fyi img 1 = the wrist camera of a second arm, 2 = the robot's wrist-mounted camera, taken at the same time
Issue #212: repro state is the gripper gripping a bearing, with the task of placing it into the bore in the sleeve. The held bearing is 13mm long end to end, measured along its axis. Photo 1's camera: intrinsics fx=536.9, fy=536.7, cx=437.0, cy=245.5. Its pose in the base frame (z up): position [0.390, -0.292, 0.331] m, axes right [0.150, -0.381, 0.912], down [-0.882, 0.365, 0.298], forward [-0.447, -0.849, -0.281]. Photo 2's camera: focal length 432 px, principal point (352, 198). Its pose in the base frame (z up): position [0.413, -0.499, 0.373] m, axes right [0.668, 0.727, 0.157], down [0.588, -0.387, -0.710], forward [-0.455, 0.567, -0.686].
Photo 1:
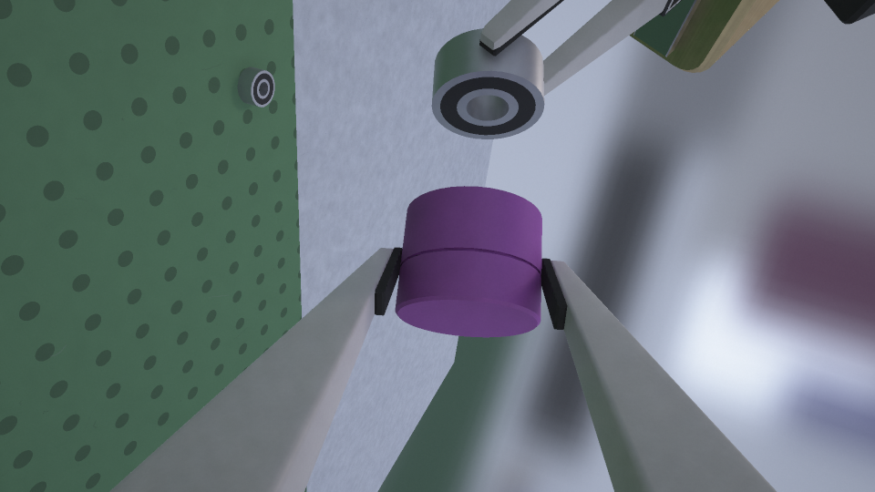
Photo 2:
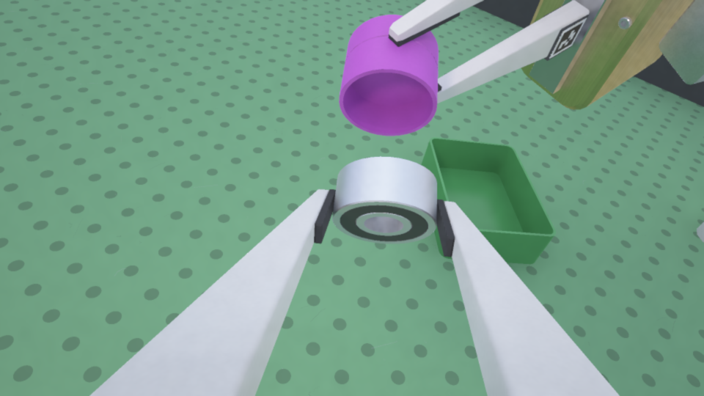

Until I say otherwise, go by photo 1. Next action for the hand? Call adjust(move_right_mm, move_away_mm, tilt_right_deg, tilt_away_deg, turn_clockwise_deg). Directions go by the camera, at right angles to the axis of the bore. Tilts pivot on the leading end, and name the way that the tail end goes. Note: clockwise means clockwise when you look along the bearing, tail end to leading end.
adjust(-1.6, 1.8, 2, 1, 0)
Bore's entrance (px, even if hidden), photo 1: (473, 219)
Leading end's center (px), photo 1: (487, 108)
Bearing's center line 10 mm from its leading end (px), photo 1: (488, 75)
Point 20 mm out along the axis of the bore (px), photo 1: (478, 145)
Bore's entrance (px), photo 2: (387, 105)
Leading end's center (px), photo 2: (386, 183)
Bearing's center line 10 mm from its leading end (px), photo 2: (384, 216)
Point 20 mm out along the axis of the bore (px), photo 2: (382, 157)
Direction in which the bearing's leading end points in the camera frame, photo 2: [0.10, -0.89, 0.45]
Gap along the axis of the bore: 29.6 mm
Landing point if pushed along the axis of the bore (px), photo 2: (393, 103)
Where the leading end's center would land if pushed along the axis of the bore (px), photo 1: (480, 216)
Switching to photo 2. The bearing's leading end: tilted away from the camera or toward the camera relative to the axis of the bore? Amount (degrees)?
2 degrees toward
